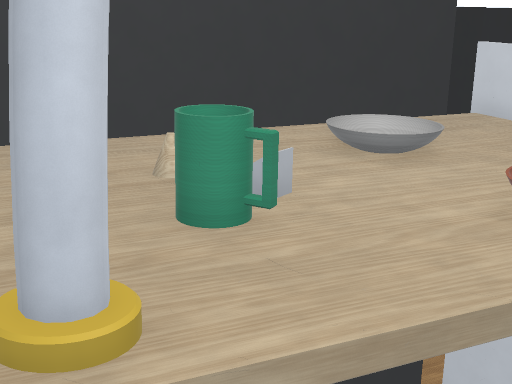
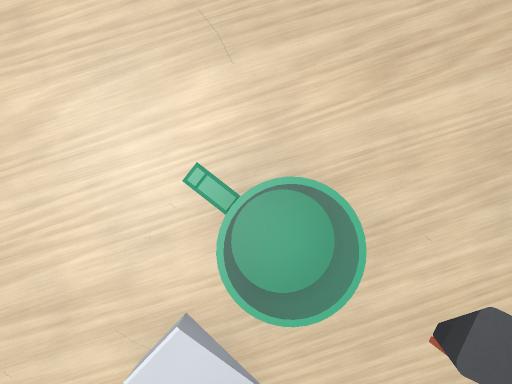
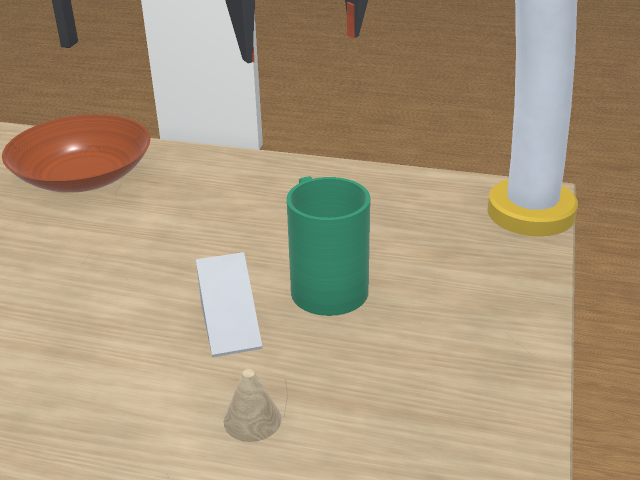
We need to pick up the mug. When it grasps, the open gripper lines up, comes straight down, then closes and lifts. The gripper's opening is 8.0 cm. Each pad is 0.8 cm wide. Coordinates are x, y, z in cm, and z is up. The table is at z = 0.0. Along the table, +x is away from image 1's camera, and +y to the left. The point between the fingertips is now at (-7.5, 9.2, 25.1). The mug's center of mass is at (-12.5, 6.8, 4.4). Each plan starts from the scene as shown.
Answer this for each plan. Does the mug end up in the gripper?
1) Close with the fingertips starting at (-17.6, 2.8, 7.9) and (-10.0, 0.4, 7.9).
Yes.
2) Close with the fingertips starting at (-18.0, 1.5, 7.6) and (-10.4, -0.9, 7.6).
No.
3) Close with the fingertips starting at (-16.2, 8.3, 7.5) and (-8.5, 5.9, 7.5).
Yes.
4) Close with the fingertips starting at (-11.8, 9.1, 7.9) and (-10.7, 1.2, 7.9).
Yes.
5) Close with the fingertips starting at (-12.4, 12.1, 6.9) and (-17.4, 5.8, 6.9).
No.
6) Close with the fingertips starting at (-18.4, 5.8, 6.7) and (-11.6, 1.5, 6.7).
Yes.
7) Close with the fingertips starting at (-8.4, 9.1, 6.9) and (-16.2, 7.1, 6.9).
Yes.
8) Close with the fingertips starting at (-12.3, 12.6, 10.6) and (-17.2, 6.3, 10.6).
No.
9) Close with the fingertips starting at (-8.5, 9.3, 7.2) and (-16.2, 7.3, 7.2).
Yes.
